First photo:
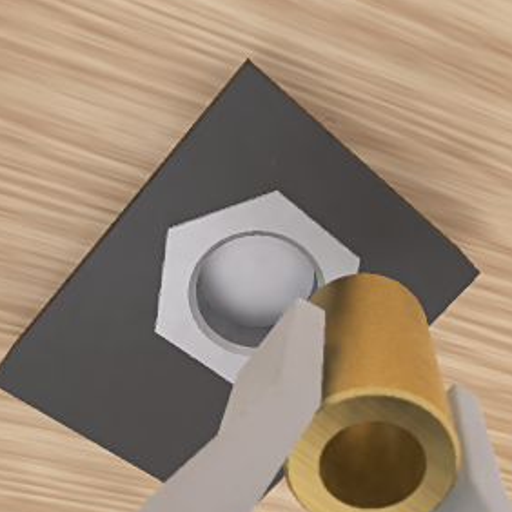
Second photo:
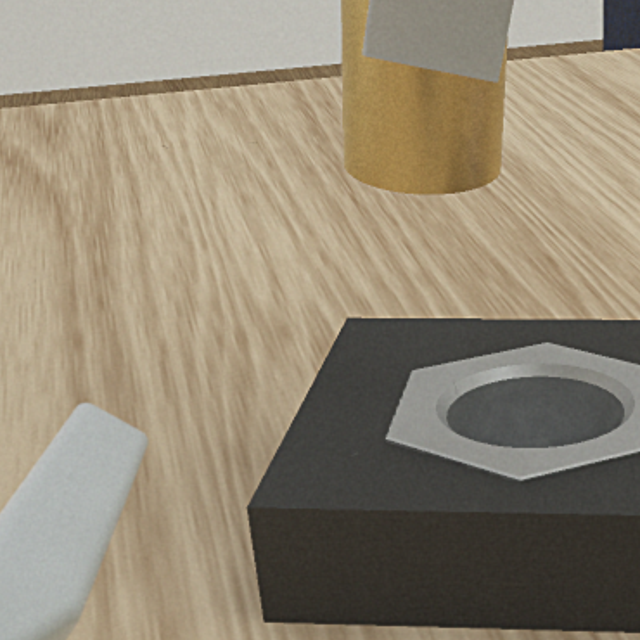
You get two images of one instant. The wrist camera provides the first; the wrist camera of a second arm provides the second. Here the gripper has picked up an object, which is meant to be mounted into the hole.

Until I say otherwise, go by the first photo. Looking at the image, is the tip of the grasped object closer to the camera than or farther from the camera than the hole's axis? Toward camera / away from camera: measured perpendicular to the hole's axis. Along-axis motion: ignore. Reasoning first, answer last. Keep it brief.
The first photo: tip at [362, 333], hole at [258, 296]
The second photo: tip at [422, 164], hole at [535, 403]
Let g be the gap along the axis, d the offset away from the first photo's camera, and s the offset to the right in the first photo
s ≈ 24.5 mm
In the first photo it looks 9.5 mm out along the axis: 0.38 g + 0.91 d - 0.15 s = 9.5
In the second photo it looks 45.7 mm out along the axis: 0.91 g + 0.3 d + 0.3 s = 45.7
Solving: g = 43.3 mm, d = -3.6 mm
Answer: Closer
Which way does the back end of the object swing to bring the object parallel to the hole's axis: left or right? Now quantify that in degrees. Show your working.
Tip at [362, 333]
30 mm back along its center line: [368, 403]
If it were straight, that would be at [386, 400]
The difference has a component of 18.9 px left
At about 5.19 px/mm, that's 18.9 / 5.19 = 3.6 mm
Its back end leans asin(3.6 / 30) = 7° that way, so its tip points right
Answer: Right, 7°
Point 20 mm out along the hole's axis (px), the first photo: [259, 325]
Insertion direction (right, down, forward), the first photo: [-0.16, -0.38, 0.91]
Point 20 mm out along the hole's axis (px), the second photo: [532, 307]
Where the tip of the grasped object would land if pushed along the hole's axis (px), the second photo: [436, 376]
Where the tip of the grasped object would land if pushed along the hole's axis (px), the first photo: [339, 267]
